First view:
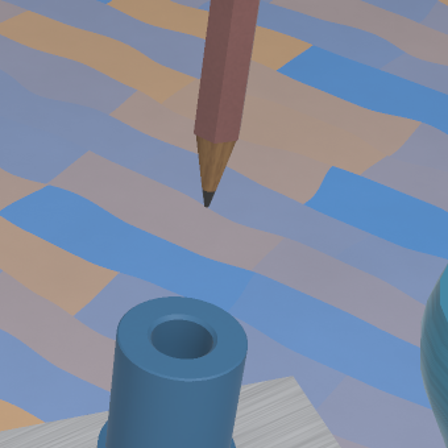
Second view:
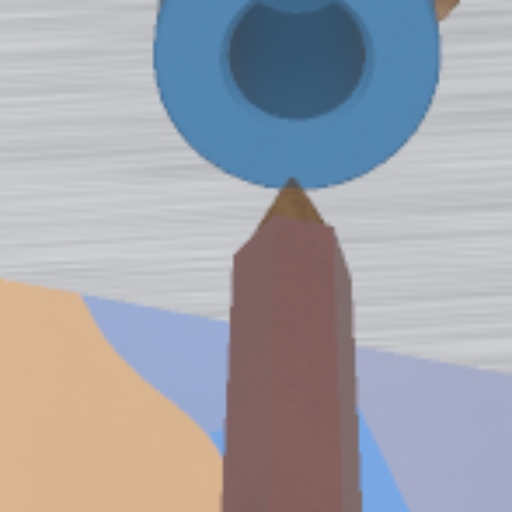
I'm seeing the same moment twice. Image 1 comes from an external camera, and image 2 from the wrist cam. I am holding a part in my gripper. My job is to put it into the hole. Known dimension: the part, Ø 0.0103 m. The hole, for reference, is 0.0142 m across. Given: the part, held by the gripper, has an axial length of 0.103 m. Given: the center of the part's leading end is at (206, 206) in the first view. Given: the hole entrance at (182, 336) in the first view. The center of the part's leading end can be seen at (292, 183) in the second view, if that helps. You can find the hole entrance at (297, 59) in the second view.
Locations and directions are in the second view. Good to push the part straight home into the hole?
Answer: No. Move the part 2 mm further from the camera. Then push it straight in.
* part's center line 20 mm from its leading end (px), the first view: (218, 122)
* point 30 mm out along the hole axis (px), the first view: (197, 226)
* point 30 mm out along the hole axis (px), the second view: (297, 172)
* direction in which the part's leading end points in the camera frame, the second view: [0.00, -0.44, 0.90]
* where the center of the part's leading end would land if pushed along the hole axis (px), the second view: (292, 45)
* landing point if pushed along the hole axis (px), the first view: (188, 339)

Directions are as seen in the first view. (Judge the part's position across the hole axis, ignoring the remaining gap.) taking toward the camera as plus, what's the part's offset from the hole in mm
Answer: +1 mm

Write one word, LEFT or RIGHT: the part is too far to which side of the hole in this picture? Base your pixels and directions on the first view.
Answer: RIGHT
